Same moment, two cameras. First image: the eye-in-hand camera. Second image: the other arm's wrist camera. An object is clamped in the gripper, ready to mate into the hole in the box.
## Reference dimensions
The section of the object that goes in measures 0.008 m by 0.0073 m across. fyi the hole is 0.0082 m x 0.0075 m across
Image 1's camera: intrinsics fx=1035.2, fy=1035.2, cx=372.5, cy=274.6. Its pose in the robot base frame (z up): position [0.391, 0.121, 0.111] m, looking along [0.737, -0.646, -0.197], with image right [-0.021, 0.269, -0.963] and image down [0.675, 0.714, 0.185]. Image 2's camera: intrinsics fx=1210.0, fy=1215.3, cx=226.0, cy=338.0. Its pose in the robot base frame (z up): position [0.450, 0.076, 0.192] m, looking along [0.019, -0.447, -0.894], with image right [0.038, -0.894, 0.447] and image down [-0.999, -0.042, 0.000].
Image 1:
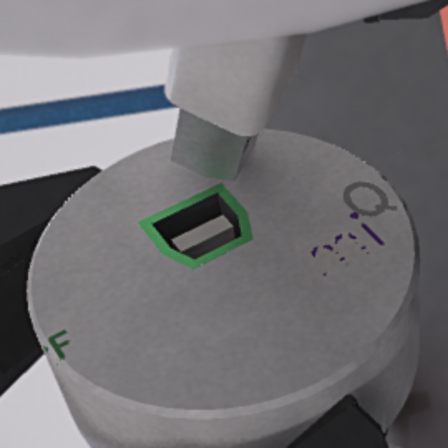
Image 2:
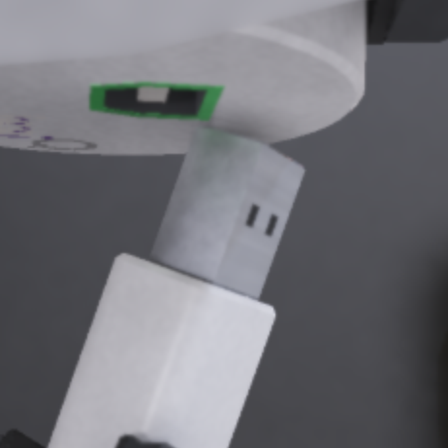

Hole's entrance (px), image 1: (201, 227)
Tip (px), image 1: (215, 151)
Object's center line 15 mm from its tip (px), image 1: (235, 63)
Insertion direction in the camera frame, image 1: [0.03, 0.67, 0.75]
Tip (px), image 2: (249, 143)
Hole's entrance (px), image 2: (153, 100)
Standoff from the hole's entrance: 1.5 mm
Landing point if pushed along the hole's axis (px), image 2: (249, 126)
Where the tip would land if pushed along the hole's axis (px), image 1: (216, 161)

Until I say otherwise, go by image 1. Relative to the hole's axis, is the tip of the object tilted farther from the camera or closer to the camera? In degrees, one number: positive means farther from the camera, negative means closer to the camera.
14.3

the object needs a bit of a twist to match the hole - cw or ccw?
cw

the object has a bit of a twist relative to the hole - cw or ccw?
ccw

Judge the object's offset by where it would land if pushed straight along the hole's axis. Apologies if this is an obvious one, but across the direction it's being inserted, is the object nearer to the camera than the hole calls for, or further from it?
further

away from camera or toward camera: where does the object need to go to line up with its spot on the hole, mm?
toward camera, 10.3 mm

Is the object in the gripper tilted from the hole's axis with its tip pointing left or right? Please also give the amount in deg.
Left, 13.9°

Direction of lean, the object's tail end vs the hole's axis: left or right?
Right
